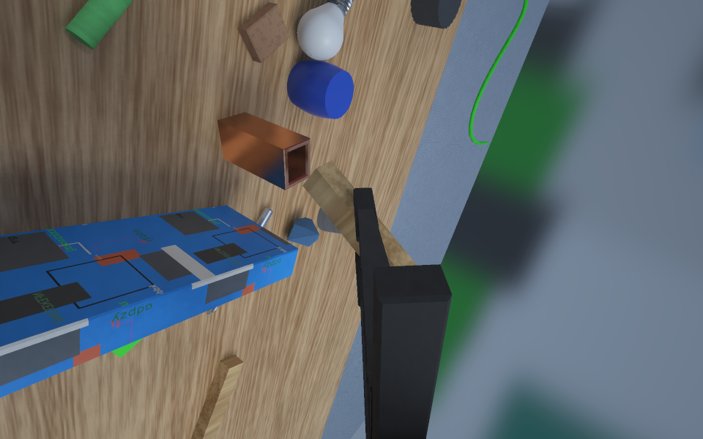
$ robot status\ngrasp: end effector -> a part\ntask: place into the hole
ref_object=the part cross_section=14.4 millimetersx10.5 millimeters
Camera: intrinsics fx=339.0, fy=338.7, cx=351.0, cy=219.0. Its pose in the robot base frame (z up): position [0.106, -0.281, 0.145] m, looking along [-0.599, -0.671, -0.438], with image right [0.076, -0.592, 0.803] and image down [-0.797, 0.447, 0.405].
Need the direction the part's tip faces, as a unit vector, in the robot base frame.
[0.55, 0.00, -0.83]
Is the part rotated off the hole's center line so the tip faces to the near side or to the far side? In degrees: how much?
near side, 22°
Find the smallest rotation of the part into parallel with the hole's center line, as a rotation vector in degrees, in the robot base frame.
[0, 34, 0]
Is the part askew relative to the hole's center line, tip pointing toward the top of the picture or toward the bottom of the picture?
up
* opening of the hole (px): (298, 164)
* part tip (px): (316, 172)
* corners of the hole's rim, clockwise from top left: (288, 153), (306, 145), (306, 174), (289, 183)
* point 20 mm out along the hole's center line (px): (331, 179)
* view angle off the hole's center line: 52°
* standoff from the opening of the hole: 11 mm
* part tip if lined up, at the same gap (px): (316, 173)
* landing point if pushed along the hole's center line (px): (298, 164)
